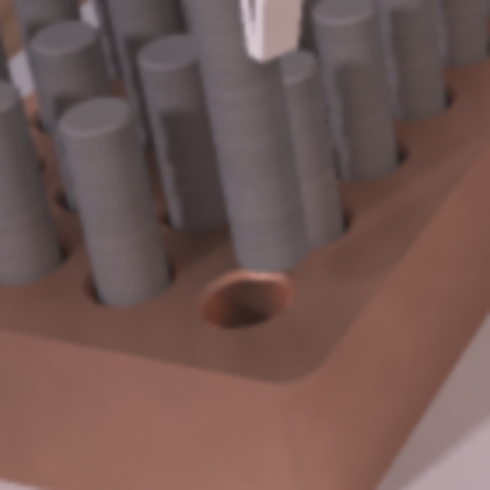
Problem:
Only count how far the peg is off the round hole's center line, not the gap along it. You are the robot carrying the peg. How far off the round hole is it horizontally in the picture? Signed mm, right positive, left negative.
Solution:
+5.3 mm
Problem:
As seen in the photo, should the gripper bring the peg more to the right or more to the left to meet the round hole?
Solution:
It should bring it more to the left.
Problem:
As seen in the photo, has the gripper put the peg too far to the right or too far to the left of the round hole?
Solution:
It has put it too far to the right.
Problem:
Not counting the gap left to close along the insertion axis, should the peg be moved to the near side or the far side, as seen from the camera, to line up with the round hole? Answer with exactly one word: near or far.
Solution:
far
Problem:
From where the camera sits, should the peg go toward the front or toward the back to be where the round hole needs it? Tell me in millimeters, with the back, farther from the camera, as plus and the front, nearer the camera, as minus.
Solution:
+5.5 mm
